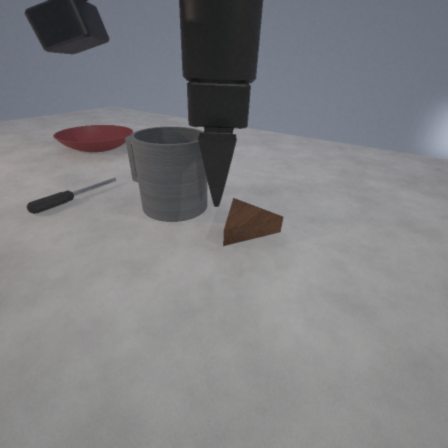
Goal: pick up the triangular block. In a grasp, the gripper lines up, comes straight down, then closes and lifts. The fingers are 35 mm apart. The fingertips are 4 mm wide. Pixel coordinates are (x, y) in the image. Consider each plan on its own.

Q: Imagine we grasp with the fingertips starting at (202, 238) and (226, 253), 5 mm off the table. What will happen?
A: The fingers miss it, and close on air.

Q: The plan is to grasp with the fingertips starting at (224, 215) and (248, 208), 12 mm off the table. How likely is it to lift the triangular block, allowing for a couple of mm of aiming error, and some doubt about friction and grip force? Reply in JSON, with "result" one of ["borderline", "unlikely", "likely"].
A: {"result": "borderline"}

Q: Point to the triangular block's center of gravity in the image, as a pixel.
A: (246, 221)
